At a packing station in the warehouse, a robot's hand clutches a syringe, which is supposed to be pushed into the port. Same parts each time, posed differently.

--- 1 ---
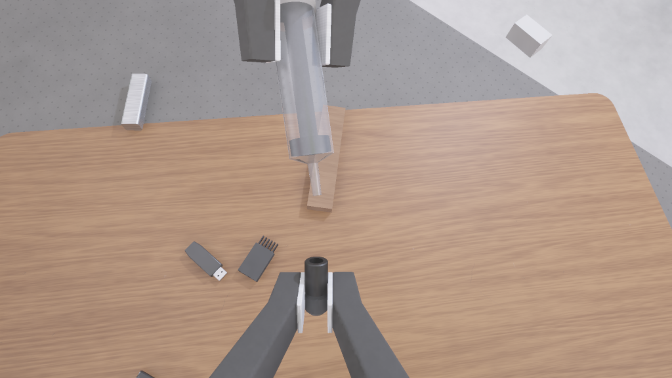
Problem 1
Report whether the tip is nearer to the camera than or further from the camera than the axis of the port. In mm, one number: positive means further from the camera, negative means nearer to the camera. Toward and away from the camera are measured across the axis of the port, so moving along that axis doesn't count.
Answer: -1.4
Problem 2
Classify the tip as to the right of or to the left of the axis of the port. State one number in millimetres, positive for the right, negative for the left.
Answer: 0.6
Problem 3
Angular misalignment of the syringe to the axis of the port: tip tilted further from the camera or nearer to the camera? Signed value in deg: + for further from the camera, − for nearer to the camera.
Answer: -11.2
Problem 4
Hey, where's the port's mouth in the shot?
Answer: (316, 260)
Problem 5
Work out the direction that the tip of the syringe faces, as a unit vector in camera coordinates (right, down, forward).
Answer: [0.14, 0.99, 0.02]

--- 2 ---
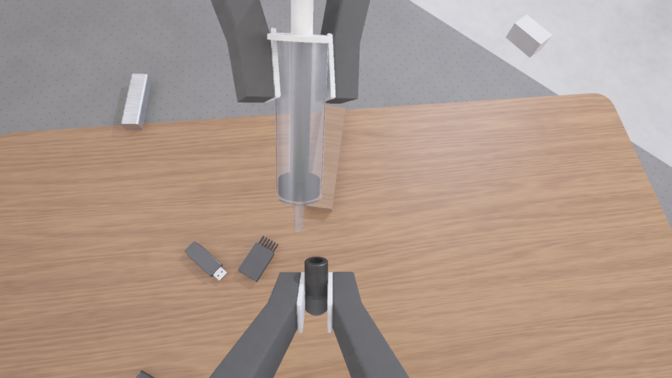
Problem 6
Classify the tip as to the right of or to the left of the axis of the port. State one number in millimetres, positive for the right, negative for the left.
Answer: -7.3
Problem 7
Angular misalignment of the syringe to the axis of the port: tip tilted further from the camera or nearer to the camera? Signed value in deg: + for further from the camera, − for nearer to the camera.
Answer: 11.6
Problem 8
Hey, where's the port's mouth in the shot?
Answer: (316, 260)
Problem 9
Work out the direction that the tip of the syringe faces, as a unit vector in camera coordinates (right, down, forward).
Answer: [-0.05, 0.92, 0.40]

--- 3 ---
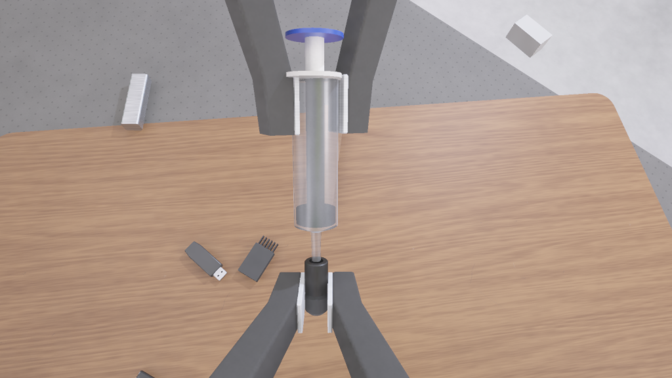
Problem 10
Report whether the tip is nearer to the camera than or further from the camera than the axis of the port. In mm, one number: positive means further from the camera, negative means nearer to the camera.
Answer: 0.0
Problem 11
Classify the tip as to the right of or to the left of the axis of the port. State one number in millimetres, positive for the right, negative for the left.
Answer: 0.0
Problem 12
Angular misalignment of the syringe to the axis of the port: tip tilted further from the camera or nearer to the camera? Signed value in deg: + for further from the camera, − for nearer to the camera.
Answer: 0.0
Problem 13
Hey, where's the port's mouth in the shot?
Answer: (316, 260)
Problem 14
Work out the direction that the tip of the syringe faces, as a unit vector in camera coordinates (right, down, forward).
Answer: [0.00, 0.98, 0.21]

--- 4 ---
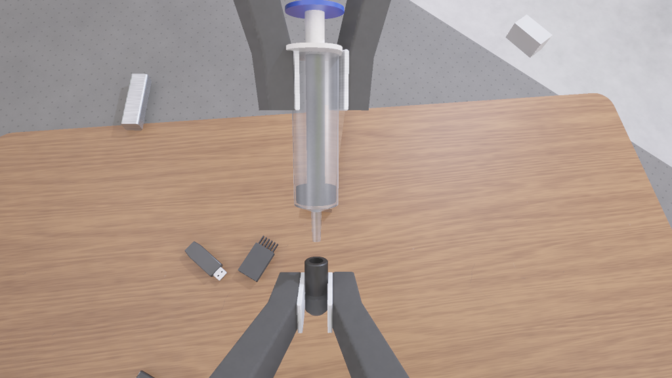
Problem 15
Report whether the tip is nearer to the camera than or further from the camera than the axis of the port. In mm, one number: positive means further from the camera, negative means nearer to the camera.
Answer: -0.3
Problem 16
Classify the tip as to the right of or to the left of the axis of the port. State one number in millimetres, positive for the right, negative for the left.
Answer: 0.2
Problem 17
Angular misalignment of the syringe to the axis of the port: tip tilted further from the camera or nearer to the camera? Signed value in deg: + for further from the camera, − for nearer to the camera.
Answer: 0.0
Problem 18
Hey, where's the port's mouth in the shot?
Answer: (316, 260)
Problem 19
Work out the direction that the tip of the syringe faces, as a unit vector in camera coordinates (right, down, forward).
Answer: [0.00, 0.98, 0.21]

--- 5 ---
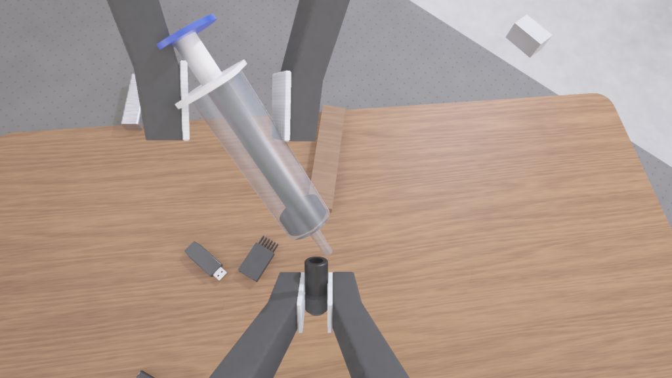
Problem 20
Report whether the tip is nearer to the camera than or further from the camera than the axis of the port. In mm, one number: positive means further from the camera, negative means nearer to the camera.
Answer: -10.8
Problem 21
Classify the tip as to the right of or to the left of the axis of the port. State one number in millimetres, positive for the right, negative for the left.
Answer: 5.0
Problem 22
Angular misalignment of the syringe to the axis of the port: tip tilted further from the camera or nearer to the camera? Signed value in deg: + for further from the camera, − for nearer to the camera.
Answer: 15.5
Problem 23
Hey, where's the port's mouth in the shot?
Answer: (316, 260)
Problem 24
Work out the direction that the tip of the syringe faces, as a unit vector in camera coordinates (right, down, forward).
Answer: [0.46, 0.78, 0.42]

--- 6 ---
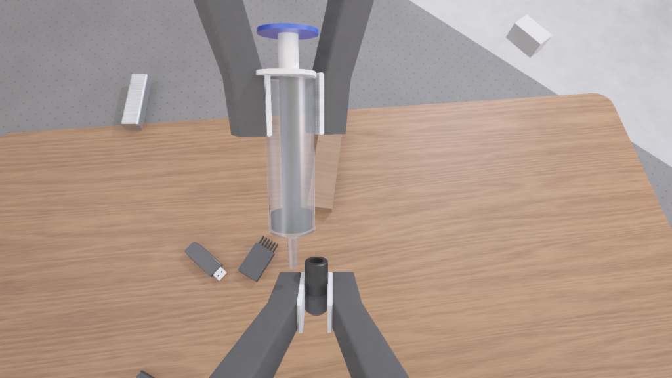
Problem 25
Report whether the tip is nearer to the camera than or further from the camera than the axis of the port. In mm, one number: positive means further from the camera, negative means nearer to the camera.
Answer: -6.2
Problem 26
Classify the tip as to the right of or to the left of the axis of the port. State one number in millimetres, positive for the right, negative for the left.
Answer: -9.6
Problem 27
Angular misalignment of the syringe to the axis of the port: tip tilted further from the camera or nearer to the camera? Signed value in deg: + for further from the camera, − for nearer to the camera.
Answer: 0.0
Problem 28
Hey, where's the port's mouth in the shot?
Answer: (316, 260)
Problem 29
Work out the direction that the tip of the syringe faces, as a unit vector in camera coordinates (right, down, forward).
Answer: [0.00, 0.98, 0.21]

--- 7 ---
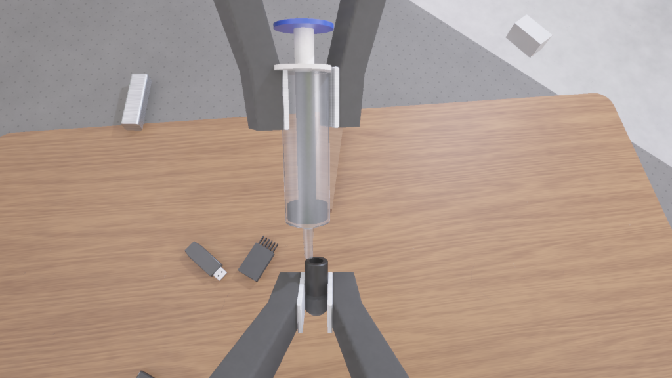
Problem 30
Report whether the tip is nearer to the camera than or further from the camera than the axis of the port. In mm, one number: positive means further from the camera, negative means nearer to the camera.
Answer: -1.8
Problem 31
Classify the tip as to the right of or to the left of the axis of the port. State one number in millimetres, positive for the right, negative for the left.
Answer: -3.2
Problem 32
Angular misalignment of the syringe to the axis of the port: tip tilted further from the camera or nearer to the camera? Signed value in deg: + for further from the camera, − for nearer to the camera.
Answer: 1.4
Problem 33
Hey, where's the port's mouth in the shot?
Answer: (316, 260)
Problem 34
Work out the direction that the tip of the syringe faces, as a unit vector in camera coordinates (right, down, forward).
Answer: [0.00, 0.97, 0.23]
